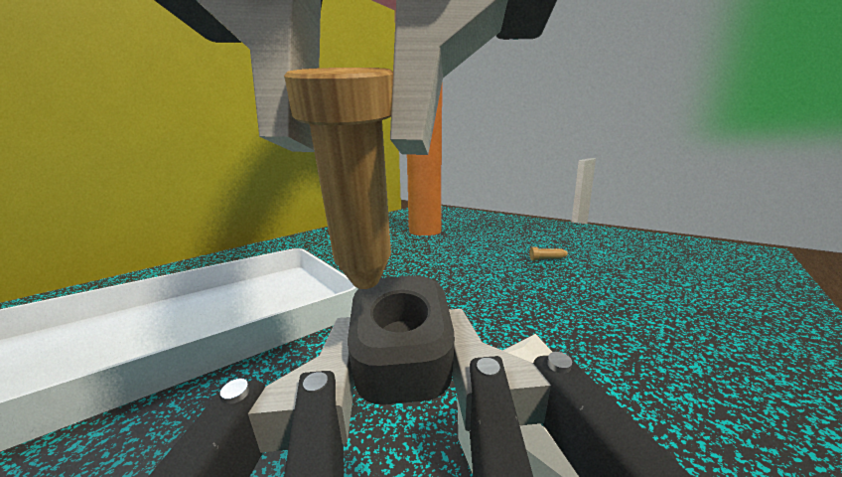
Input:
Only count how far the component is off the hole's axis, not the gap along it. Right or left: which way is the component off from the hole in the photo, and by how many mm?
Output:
Left, 7 mm
